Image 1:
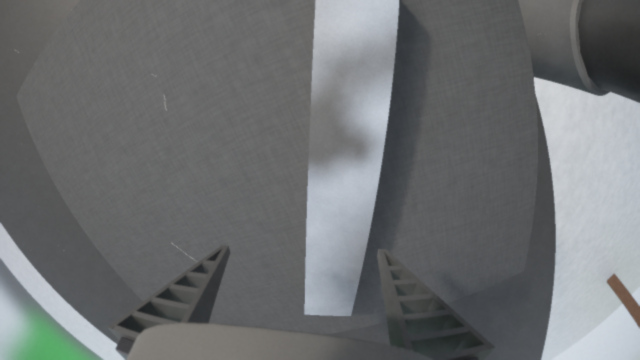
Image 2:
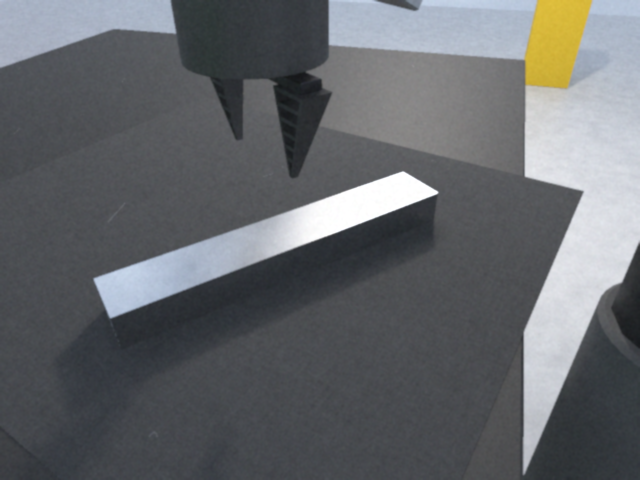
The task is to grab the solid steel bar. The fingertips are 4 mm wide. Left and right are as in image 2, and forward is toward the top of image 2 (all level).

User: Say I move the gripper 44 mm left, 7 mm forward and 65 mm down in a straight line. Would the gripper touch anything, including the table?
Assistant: Yes
